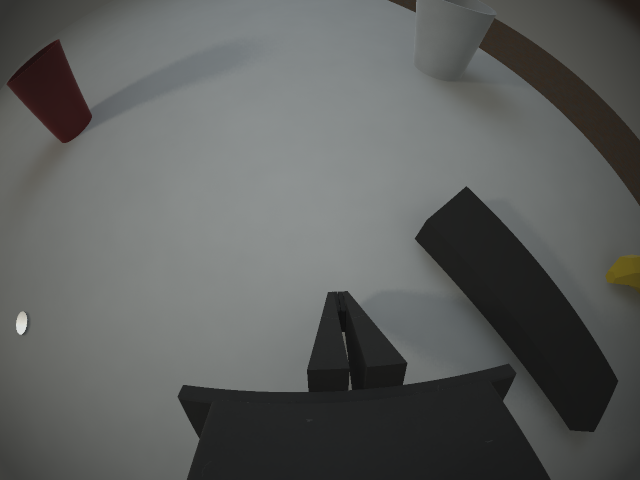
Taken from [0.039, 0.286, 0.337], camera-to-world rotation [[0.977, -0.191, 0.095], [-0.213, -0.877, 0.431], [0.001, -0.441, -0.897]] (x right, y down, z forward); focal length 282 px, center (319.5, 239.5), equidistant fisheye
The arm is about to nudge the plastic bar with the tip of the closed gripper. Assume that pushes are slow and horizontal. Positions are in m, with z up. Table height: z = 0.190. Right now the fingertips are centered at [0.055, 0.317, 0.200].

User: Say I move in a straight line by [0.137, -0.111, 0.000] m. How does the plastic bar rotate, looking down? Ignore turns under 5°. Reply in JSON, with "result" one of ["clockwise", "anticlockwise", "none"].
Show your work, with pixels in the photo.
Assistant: The push goes from [337, 301] to [581, 399].
In the photo, it goes mostly right.
The center of mass is at [535, 318].
The push's line passes below the center of mass.
Pushing right, below the center of mass, turns it counterclockwise.
Answer: {"result": "anticlockwise"}

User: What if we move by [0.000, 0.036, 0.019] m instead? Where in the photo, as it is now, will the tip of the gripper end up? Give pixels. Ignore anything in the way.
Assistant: [322, 221]

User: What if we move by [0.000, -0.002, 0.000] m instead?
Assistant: [338, 305]
